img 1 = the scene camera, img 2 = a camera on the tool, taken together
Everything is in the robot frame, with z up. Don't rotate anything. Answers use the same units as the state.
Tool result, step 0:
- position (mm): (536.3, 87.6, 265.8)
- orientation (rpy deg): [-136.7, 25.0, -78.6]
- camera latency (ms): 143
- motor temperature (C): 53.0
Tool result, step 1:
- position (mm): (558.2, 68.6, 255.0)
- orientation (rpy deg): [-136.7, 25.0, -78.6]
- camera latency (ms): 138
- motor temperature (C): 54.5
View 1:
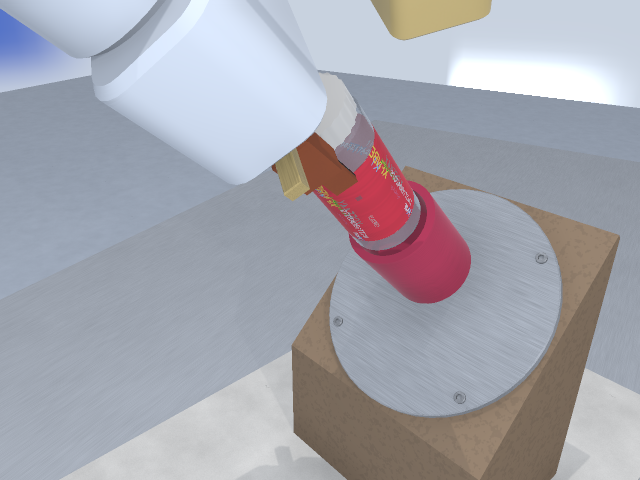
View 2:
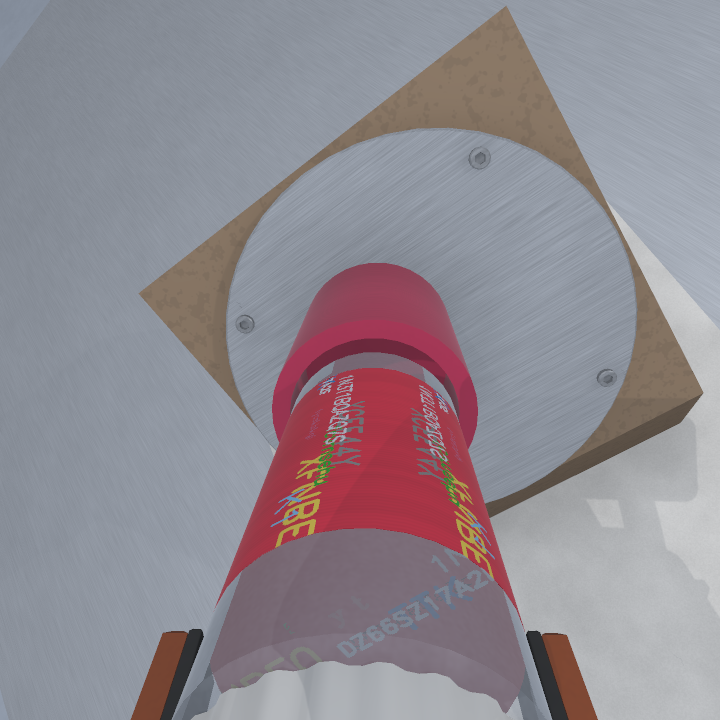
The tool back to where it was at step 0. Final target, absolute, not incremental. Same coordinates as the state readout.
(536.3, 87.6, 265.8)

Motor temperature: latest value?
54.5 C
